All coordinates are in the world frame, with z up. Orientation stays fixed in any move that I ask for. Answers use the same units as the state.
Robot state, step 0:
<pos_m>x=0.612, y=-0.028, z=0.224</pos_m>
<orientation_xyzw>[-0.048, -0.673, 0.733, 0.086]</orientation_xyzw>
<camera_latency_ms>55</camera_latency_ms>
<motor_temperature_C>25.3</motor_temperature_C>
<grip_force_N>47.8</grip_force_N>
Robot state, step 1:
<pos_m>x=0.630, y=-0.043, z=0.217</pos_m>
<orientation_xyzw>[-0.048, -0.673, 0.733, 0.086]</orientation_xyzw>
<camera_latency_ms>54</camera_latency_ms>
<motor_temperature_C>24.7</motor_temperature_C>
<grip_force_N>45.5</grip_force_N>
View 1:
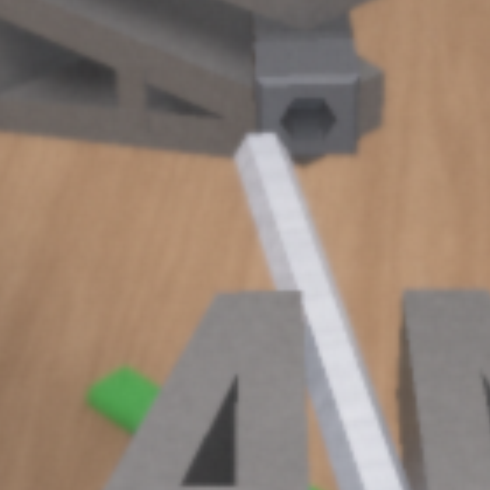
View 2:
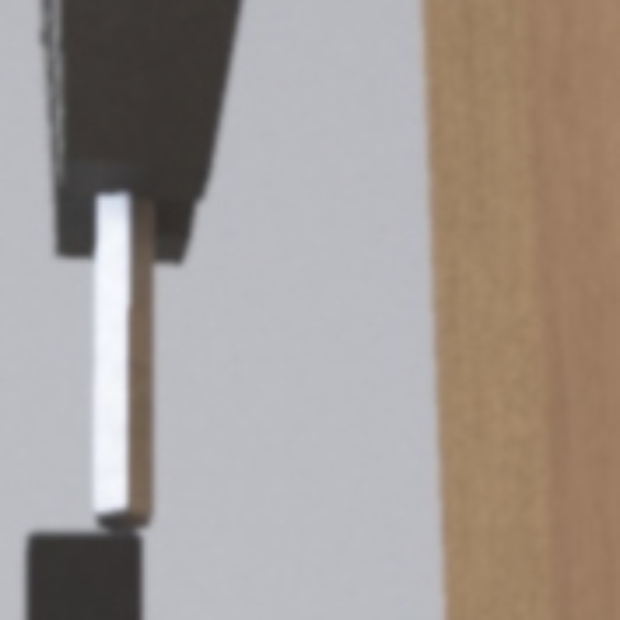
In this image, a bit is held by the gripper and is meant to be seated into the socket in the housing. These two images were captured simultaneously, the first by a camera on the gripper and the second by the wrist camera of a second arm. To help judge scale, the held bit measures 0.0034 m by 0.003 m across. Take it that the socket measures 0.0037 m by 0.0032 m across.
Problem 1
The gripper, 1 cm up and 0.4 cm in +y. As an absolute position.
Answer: x=0.630, y=-0.039, z=0.227

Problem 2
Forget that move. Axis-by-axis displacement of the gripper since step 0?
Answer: x=0.018, y=-0.015, z=-0.007

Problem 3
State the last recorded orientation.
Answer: [-0.048, -0.673, 0.733, 0.086]
